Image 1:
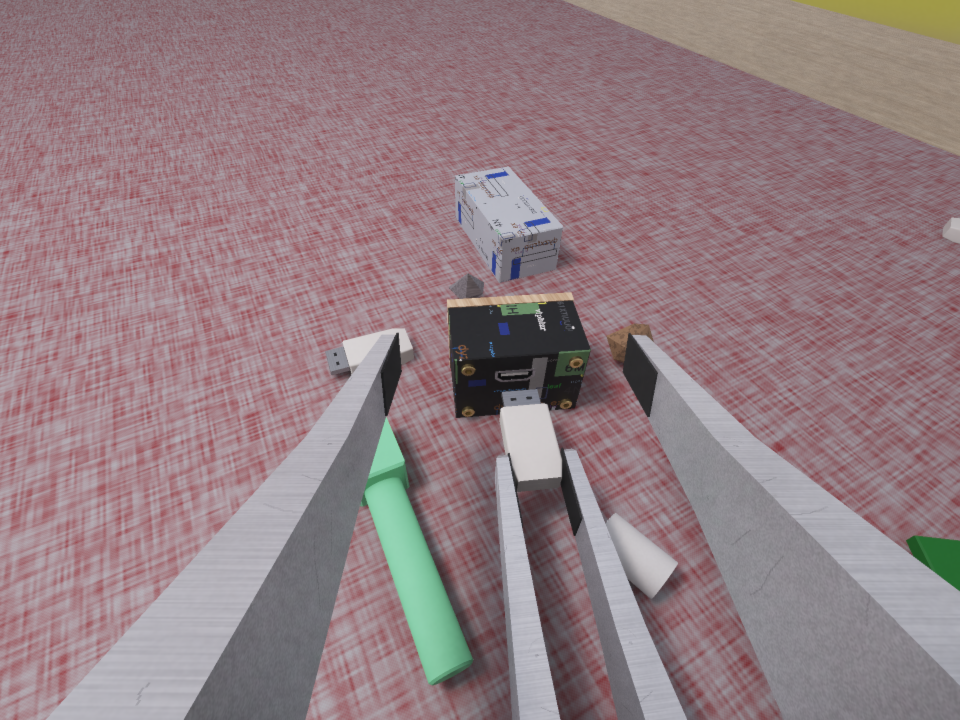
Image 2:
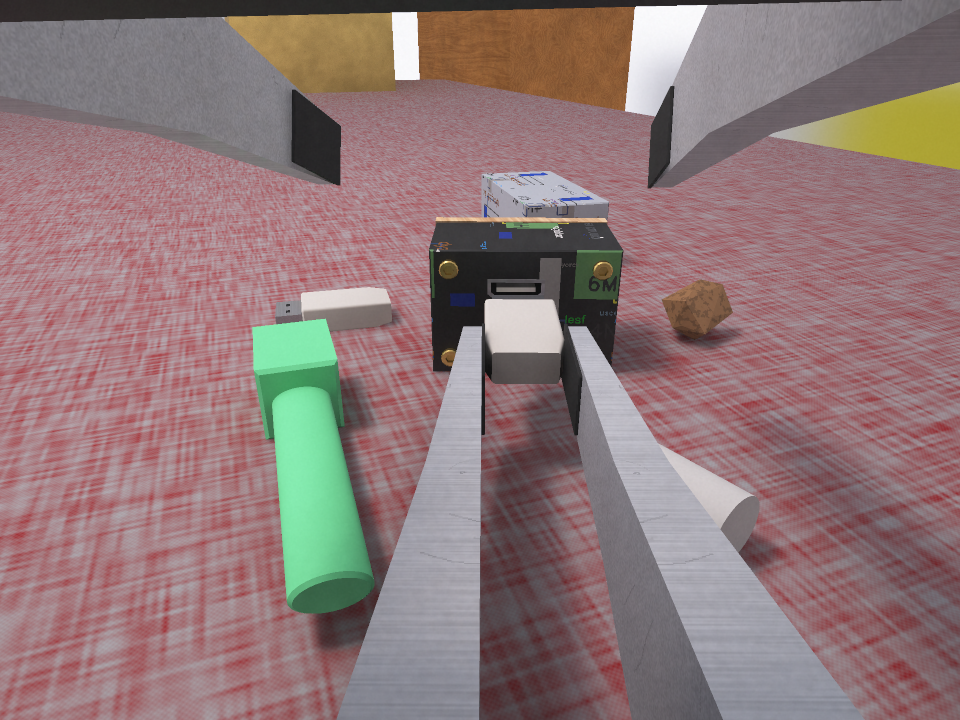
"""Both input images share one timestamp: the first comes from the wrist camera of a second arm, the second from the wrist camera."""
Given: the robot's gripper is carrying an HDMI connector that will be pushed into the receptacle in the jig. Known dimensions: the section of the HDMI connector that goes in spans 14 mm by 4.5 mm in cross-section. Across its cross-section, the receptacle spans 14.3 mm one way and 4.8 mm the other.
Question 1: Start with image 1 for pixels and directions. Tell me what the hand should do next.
It's lined up and straight, so slide it straight in.
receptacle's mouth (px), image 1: (515, 375)
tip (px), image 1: (518, 393)
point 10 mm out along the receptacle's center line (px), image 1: (519, 394)
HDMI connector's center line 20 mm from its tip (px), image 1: (528, 436)
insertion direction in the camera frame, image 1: [-0.11, -0.74, 0.67]
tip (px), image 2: (517, 302)
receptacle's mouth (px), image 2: (516, 290)
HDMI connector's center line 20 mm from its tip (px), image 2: (521, 332)
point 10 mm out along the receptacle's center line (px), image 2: (517, 303)
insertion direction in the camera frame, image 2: [0.01, -0.45, 0.90]
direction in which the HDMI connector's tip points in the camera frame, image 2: [0.01, -0.44, 0.90]
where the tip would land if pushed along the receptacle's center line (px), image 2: (516, 290)
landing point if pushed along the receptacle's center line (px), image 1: (515, 375)
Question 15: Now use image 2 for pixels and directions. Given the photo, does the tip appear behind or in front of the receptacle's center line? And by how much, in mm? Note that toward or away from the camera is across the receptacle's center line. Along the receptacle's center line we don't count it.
in front, 0.1 mm
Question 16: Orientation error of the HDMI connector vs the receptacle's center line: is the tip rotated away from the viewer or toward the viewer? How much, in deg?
0°
